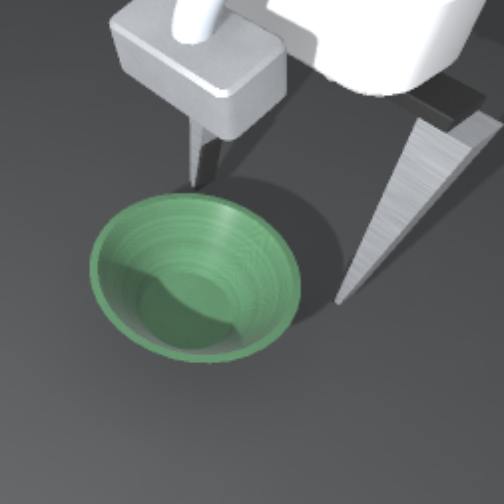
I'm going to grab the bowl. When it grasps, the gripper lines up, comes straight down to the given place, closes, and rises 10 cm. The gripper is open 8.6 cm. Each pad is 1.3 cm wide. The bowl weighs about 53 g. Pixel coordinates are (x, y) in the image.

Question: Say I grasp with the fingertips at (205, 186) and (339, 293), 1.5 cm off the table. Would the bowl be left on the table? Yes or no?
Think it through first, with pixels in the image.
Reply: Way in: clear.
Between the pads: nothing. They close 0.3 cm to the side of it.
Answer: Yes
